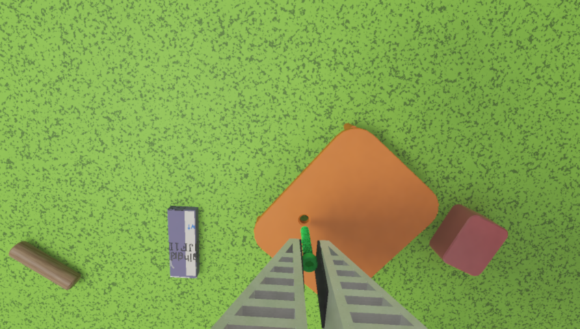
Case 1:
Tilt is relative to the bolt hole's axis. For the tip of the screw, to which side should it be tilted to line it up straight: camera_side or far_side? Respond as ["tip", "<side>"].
["tip", "camera_side"]
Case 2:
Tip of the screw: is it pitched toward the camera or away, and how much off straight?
Away, 2°
